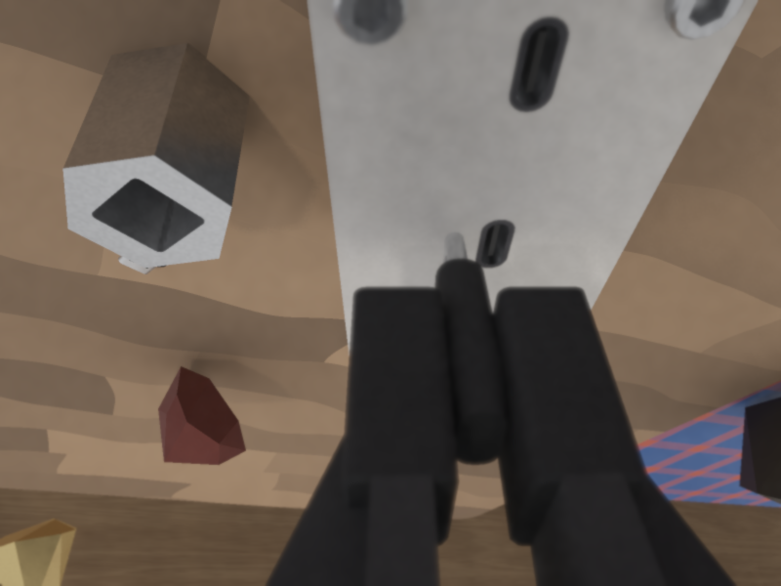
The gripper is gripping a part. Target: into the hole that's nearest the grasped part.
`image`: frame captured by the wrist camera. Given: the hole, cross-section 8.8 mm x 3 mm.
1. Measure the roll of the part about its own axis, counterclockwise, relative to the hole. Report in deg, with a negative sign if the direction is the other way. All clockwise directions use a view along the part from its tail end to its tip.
0

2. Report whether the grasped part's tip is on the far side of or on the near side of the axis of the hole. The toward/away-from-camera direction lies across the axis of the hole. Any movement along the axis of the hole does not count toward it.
Near side

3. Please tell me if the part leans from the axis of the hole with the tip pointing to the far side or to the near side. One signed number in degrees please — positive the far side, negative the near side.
15

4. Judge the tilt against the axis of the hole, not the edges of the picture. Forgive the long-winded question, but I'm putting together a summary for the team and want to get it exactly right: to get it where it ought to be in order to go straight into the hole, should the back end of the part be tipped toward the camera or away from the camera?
Away

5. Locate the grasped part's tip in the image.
(452, 256)

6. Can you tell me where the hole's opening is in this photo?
(494, 245)

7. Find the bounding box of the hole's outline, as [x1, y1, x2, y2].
[481, 223, 509, 264]

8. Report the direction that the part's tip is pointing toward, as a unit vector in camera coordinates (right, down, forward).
[-0.01, -0.64, 0.77]

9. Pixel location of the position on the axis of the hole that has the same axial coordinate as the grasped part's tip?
(497, 260)

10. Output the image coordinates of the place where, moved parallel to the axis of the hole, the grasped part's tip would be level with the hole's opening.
(450, 241)
